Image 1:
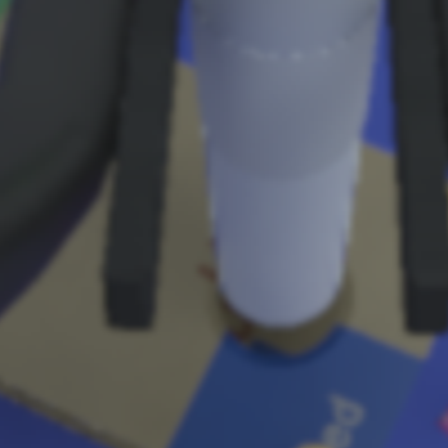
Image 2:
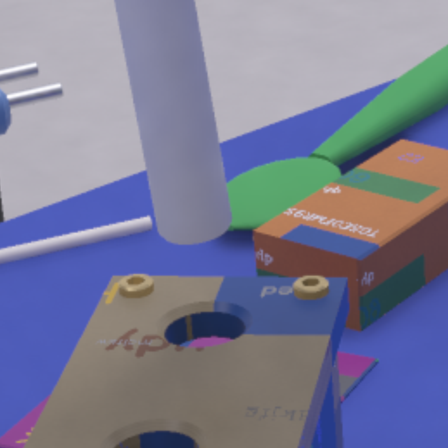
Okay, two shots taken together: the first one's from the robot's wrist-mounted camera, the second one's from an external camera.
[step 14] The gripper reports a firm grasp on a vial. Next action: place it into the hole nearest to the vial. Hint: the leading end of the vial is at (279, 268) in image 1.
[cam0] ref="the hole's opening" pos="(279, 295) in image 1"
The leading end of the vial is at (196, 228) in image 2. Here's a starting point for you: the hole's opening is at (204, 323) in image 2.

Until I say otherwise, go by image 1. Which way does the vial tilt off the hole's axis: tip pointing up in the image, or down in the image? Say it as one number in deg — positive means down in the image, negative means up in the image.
4
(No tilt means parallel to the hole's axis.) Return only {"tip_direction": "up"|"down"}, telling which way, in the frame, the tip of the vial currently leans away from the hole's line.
{"tip_direction": "down"}
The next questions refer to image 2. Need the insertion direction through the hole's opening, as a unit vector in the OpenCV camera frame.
[0.03, 0.92, 0.40]
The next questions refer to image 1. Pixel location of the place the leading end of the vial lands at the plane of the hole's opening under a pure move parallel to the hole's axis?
(279, 296)
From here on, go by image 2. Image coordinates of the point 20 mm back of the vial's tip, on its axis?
(176, 118)
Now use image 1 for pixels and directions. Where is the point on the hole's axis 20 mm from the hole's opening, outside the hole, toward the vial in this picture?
(279, 263)
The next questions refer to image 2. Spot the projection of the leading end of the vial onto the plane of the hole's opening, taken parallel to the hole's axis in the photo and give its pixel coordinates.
(204, 323)
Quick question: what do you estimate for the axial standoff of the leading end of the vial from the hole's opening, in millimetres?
18
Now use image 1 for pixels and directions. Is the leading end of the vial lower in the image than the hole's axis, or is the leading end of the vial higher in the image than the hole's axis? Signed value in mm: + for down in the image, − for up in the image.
0
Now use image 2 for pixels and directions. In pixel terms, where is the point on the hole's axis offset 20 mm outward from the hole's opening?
(194, 216)
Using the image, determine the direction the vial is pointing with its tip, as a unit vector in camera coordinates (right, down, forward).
[0.10, 0.90, 0.42]
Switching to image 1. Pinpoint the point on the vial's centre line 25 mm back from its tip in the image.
(281, 197)
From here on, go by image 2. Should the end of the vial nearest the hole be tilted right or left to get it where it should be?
left
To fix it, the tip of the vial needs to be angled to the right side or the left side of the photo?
It needs to be angled to the left side.
